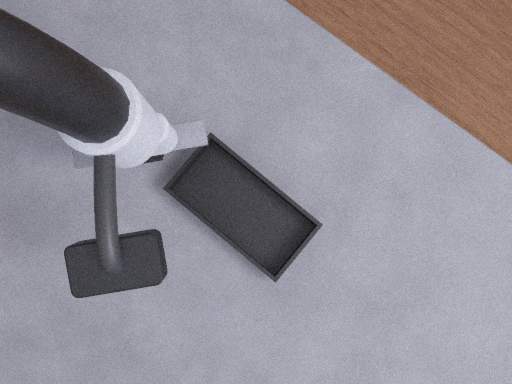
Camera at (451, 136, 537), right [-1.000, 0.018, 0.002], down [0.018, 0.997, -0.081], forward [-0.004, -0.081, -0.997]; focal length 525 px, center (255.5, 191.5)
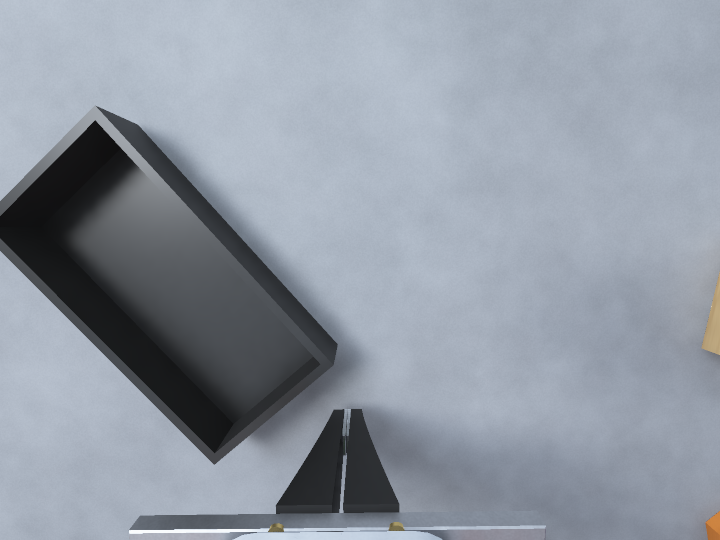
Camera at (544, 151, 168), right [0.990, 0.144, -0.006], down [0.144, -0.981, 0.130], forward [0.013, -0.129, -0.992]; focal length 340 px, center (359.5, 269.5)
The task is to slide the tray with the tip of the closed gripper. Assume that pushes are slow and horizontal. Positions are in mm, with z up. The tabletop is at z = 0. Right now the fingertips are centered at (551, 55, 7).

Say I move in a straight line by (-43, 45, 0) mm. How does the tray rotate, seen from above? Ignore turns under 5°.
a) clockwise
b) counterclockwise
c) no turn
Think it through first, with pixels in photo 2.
The push goes from (348, 417) to (272, 319).
In photo 2, it goes mostly up.
The center of mass is at (180, 289).
The push's line passes right of the center of mass.
Pushing up, right of the center of mass, turns it counterclockwise.
Answer: b
